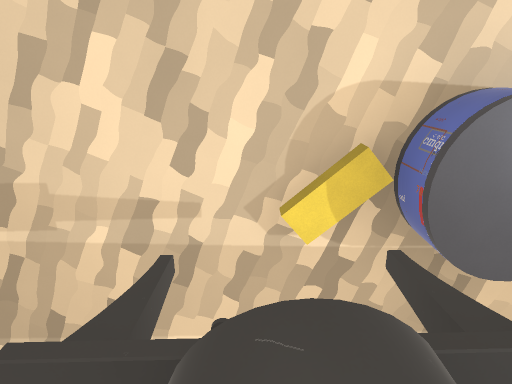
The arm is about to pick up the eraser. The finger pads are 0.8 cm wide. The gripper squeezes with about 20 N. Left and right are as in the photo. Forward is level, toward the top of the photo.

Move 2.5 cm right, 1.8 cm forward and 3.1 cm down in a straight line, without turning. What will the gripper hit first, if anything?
The can
